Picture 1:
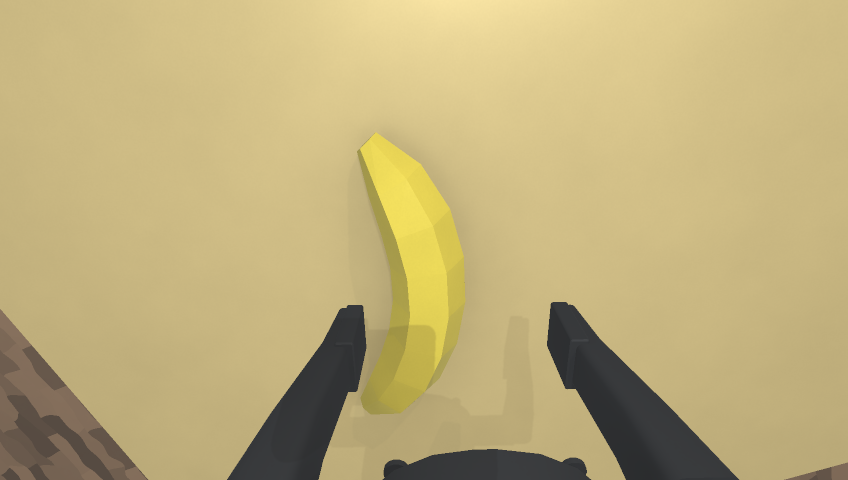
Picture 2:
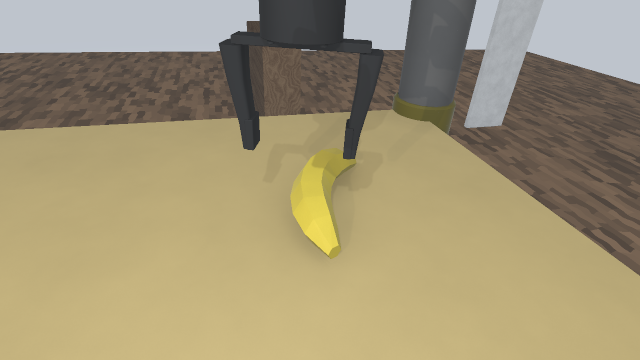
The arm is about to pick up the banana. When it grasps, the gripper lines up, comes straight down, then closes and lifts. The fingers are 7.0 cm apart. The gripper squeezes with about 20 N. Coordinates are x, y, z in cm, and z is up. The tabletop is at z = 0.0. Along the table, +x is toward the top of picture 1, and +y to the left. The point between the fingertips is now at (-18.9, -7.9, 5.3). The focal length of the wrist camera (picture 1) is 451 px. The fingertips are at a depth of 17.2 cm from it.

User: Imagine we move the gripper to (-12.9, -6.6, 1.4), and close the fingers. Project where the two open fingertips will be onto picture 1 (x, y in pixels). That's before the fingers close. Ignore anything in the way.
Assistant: (339, 151) and (509, 148)

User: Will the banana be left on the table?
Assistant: Yes

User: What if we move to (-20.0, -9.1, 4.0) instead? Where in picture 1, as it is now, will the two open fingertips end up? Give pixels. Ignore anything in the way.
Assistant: (400, 332) and (568, 330)

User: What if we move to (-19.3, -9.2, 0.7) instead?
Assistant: (406, 282) and (552, 280)

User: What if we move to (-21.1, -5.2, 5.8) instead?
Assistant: (298, 381) and (477, 379)
